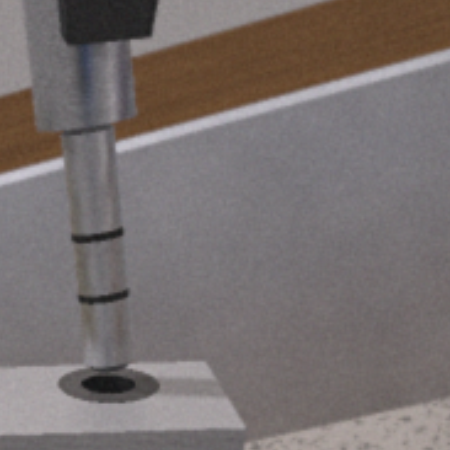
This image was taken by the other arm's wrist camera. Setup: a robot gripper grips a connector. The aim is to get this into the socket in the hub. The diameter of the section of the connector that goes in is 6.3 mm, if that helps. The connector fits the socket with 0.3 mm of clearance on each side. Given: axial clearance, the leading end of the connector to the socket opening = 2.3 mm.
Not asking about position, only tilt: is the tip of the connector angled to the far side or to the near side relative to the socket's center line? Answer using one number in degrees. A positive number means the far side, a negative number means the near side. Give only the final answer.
-4
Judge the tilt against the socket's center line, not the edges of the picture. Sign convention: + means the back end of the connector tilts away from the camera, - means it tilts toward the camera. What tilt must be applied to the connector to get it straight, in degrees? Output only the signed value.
-4
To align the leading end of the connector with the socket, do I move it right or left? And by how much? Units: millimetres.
0 mm
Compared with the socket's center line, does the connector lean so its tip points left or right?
right
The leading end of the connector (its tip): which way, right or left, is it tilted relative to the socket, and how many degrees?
Right, 8°
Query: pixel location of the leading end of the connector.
(110, 367)
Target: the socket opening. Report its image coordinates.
(108, 384)
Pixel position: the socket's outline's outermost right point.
(135, 385)
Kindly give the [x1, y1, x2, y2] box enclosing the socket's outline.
[81, 374, 135, 394]
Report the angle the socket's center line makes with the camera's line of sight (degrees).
69 degrees
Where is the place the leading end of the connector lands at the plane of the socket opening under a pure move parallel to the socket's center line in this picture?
(109, 384)
